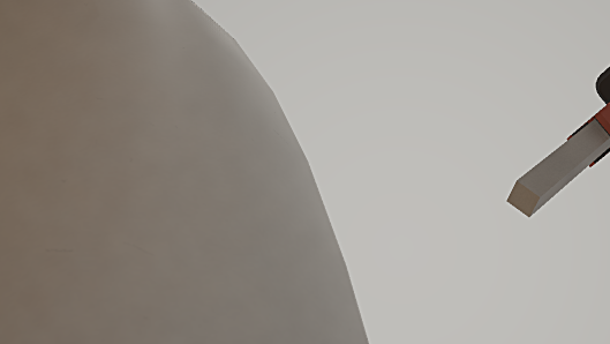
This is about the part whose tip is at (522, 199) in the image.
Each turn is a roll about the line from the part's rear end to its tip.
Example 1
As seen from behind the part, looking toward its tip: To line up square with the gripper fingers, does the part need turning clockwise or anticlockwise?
Anticlockwise
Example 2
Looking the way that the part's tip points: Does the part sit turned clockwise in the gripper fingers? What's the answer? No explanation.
Yes
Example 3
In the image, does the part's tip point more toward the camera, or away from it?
Toward
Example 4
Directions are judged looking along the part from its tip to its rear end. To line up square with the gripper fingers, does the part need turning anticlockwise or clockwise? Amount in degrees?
Clockwise, 19°
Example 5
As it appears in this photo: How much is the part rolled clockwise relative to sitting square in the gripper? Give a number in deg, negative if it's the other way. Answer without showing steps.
-19
